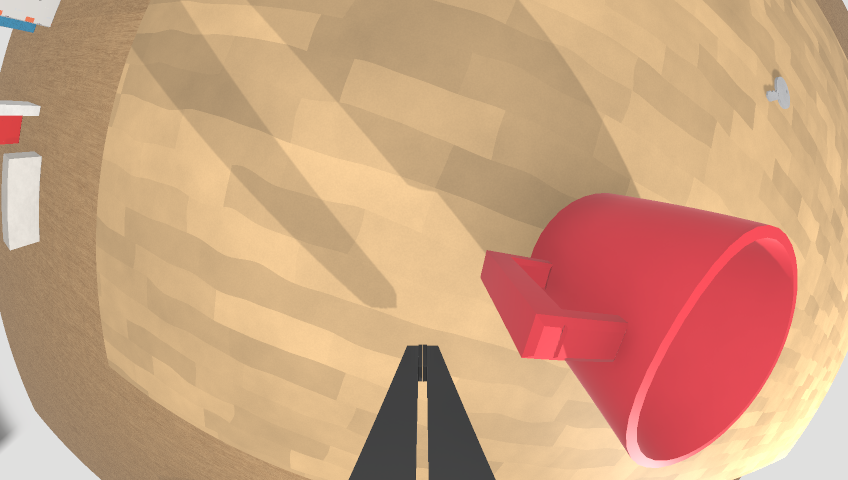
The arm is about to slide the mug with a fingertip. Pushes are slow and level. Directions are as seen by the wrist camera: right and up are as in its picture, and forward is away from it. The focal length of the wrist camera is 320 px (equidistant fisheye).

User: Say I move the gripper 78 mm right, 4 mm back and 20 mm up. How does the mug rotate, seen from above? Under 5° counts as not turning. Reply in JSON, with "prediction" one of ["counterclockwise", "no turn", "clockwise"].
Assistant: {"prediction": "counterclockwise"}

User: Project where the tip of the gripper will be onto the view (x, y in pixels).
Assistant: (580, 306)

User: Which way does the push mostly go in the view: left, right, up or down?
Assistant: right

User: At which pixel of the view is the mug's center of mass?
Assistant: (633, 300)

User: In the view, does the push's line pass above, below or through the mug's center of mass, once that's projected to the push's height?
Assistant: Below it

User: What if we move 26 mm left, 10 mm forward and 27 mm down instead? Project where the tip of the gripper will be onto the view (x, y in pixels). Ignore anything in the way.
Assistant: (374, 390)

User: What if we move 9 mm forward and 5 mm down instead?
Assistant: (422, 354)
